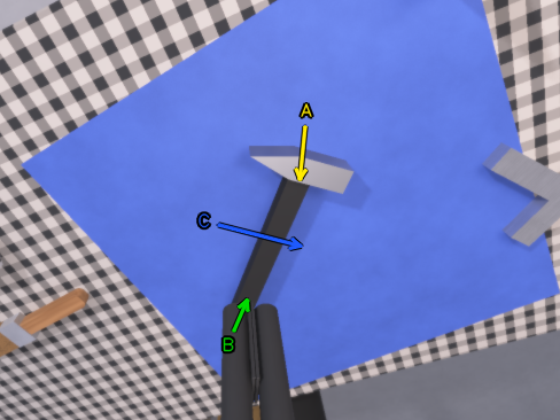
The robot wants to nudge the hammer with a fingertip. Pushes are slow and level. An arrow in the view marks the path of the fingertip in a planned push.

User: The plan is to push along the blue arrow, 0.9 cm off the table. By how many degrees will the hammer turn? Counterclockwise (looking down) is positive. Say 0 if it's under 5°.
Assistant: 33
